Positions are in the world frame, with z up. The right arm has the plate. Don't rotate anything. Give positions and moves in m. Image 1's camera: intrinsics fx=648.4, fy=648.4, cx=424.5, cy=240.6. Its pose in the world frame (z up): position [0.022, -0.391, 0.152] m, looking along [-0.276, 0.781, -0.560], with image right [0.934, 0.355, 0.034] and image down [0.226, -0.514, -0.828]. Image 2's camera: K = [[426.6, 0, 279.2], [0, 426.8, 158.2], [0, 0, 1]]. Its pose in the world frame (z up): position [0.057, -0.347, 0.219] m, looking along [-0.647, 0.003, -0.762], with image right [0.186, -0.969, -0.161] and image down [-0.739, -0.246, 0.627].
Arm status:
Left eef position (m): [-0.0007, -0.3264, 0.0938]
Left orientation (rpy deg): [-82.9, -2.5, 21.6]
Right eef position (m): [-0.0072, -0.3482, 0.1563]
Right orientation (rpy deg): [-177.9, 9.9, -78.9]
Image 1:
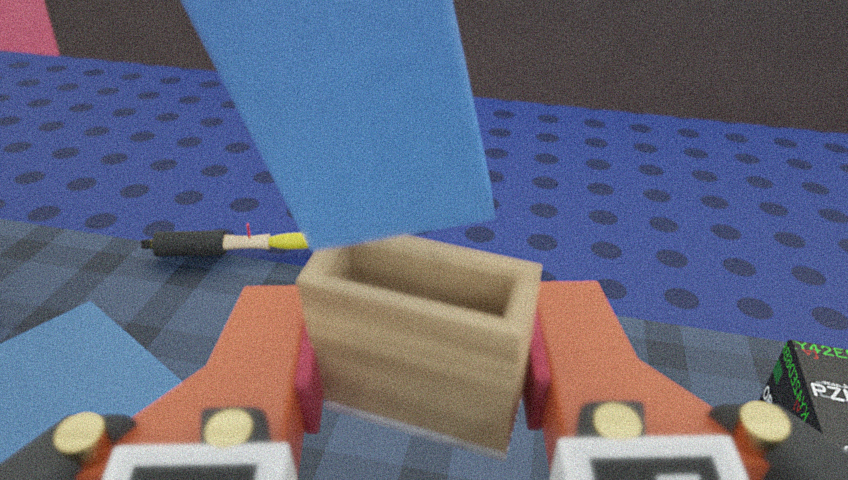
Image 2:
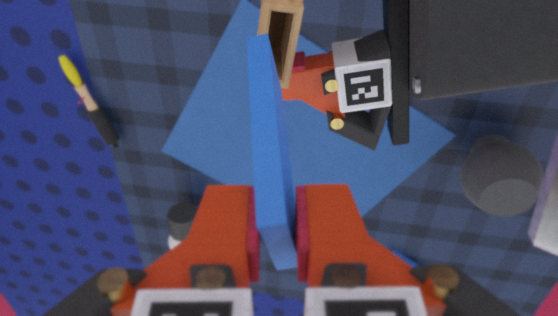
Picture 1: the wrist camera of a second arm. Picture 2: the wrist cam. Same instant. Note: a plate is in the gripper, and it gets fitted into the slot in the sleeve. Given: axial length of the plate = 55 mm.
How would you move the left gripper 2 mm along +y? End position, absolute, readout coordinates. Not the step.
[-0.0007, -0.3244, 0.0938]
